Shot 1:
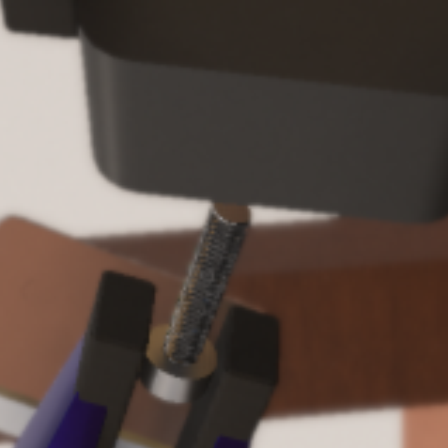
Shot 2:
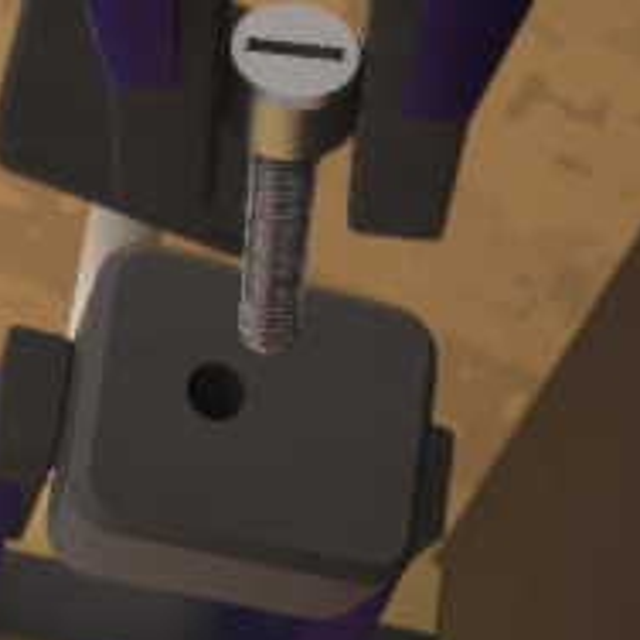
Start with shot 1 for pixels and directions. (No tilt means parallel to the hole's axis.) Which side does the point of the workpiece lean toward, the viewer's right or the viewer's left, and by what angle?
The viewer's right, 14°
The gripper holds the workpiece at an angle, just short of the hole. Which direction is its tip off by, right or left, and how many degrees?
Right, 14 degrees
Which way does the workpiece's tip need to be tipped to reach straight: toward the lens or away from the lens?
Toward the lens, by 16°.
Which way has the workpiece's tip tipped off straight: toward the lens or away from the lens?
Away from the lens, by 16°.
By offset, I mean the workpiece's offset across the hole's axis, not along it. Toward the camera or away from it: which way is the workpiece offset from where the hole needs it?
Away
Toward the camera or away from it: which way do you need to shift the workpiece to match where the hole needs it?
Toward
